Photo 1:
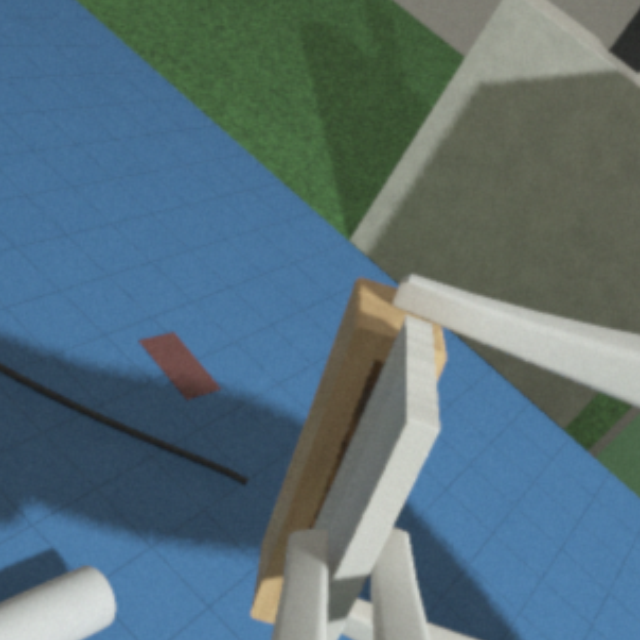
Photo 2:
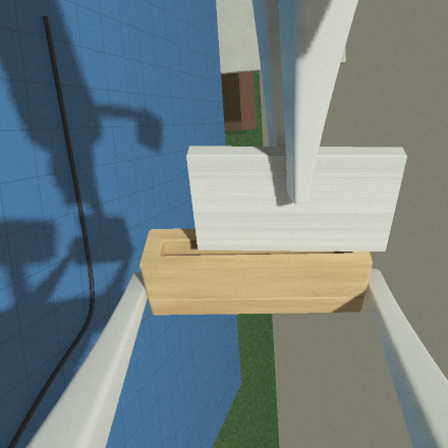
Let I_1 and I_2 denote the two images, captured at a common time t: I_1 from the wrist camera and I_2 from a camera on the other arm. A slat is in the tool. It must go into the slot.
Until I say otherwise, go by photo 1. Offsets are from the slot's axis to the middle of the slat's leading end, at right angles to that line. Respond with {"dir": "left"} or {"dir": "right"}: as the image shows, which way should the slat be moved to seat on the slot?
{"dir": "left"}
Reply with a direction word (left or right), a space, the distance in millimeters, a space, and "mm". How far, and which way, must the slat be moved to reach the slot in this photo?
left 3.5 mm
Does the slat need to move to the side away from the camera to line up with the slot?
Yes
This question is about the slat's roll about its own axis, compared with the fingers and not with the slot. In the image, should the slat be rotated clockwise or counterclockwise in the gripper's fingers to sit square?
counterclockwise
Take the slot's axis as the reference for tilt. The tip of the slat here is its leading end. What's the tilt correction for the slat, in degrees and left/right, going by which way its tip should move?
1.9° left
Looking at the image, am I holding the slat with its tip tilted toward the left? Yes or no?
No
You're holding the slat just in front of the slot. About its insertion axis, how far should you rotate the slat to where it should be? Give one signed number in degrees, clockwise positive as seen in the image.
-2.0°
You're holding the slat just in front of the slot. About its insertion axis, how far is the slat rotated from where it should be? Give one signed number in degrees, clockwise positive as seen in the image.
+2.0°
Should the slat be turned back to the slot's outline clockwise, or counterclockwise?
counterclockwise
